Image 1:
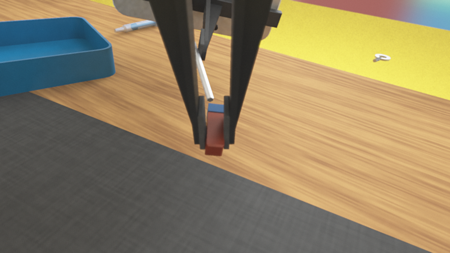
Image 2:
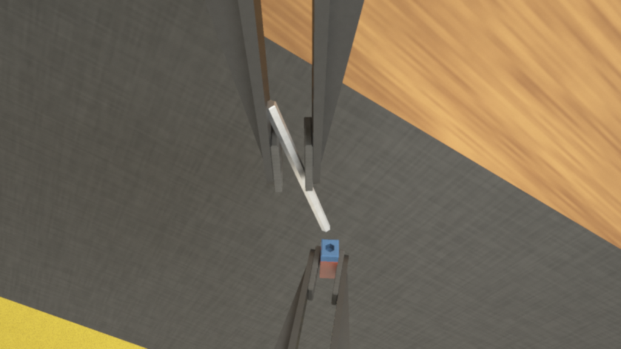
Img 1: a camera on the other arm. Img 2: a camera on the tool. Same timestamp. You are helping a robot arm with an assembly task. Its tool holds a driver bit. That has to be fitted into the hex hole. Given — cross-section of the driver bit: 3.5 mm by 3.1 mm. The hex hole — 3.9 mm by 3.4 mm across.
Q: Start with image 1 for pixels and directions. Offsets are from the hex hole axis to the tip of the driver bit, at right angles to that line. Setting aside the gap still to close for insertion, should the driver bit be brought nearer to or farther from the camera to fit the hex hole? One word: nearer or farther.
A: nearer
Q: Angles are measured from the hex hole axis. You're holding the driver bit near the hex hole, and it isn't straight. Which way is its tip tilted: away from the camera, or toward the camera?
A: away
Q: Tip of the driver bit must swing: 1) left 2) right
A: 1
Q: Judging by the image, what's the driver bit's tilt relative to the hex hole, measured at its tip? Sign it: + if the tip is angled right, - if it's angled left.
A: 14.4°
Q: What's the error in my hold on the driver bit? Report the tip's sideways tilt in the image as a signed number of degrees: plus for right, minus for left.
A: 14.4°
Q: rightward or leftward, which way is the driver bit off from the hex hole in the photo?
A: leftward
